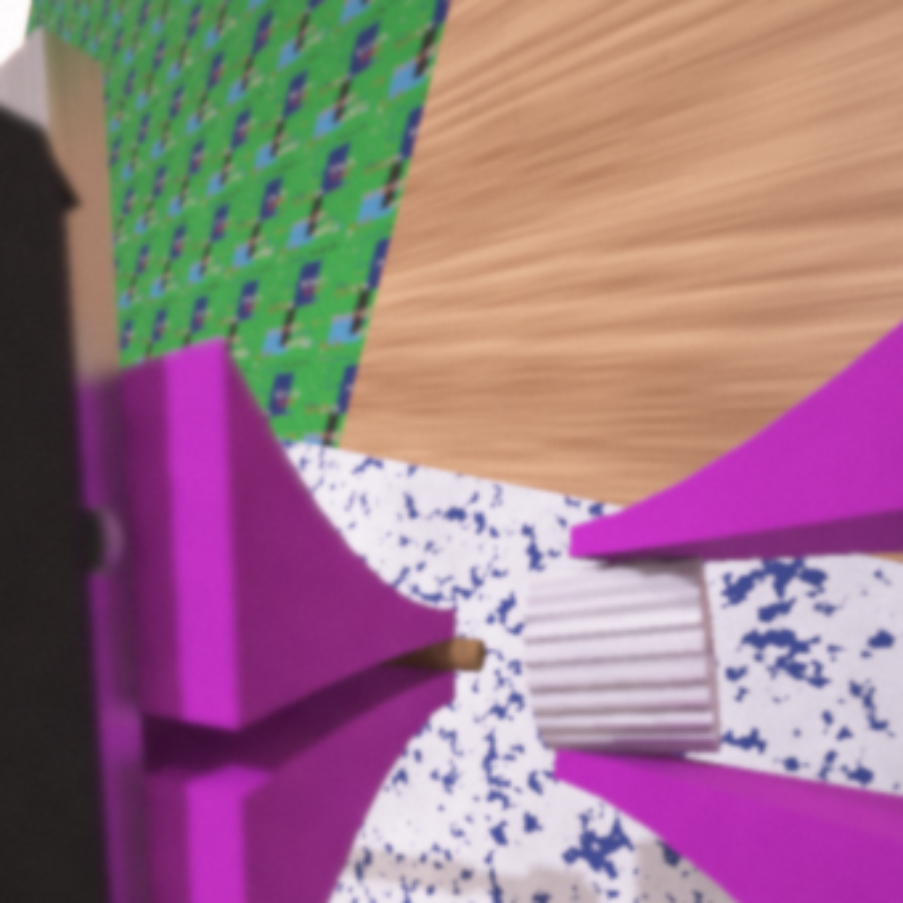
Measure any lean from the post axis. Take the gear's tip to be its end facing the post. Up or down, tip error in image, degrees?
Down 8.4°
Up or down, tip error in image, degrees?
Down 8.4°
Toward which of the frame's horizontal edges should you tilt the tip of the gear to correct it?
Toward the top edge
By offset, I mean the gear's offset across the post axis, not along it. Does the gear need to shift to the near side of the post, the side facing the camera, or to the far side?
near
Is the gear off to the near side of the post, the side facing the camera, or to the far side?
far
